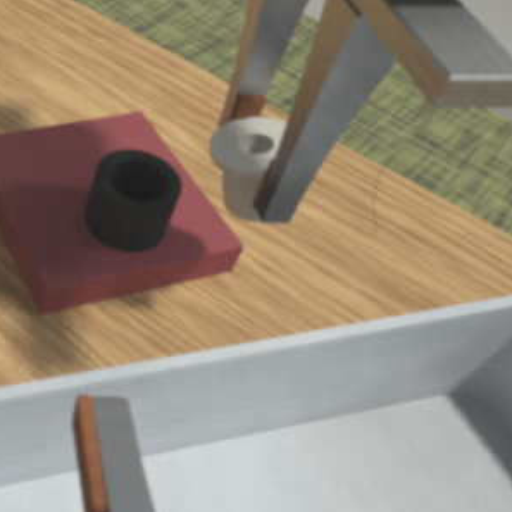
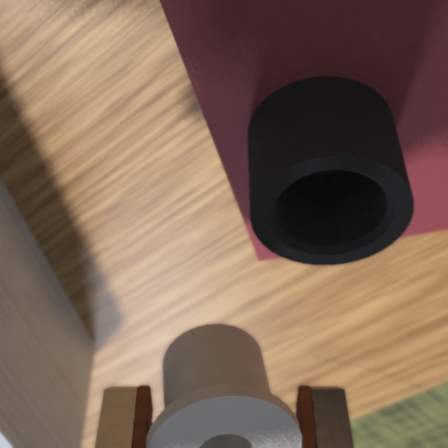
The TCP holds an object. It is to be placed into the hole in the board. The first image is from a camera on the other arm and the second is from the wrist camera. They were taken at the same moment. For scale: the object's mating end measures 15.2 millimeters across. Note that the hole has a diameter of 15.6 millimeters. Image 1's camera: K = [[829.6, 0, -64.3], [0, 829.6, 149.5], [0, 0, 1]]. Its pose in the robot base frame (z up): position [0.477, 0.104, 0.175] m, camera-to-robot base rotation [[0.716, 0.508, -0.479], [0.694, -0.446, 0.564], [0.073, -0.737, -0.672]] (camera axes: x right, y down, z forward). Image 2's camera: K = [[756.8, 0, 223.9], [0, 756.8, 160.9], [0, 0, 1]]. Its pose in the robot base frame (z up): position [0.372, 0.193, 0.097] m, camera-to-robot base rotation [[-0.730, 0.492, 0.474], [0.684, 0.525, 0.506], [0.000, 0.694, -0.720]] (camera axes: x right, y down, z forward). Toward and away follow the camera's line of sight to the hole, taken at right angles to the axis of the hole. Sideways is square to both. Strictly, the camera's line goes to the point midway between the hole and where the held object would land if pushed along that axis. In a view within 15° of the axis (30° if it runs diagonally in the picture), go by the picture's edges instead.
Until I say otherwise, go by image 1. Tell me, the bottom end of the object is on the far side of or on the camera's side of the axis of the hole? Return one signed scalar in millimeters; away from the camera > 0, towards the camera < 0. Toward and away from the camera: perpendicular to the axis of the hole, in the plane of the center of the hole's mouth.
-3
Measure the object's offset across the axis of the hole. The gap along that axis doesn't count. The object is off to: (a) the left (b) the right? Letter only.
b
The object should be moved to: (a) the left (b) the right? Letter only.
a
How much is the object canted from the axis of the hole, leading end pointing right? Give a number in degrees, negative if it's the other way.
18
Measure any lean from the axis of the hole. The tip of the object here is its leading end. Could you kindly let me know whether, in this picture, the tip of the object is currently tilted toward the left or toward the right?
The tip is tilted toward the right.
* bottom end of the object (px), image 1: (256,200)
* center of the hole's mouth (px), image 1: (138,178)
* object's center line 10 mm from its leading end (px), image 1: (256,168)
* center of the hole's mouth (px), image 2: (331,214)
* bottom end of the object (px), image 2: (212,363)
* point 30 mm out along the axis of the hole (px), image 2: (359,419)
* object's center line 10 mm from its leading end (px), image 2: (219,413)
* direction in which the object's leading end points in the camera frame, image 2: [-0.11, -0.45, 0.89]
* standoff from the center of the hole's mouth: 9 mm
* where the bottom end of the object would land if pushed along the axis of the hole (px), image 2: (213,312)
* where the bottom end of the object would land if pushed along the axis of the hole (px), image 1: (244,226)
